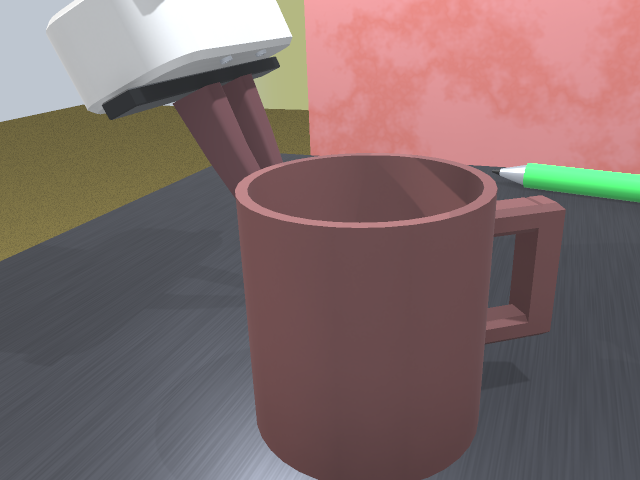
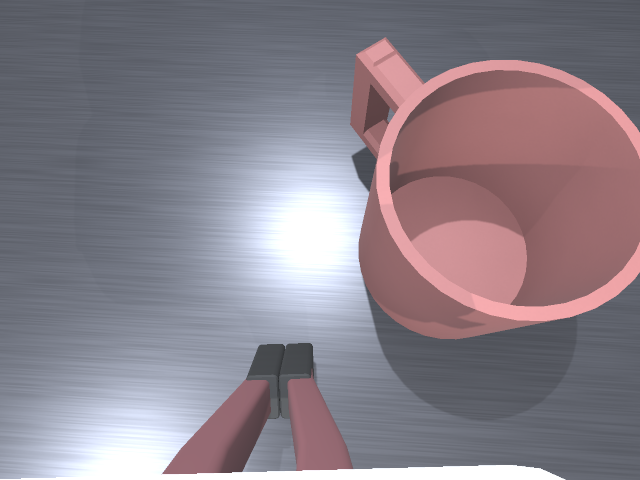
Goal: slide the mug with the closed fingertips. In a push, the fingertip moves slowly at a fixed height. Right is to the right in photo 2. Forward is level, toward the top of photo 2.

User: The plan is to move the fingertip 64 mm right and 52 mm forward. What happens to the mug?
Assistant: It slides along with almost no turn.
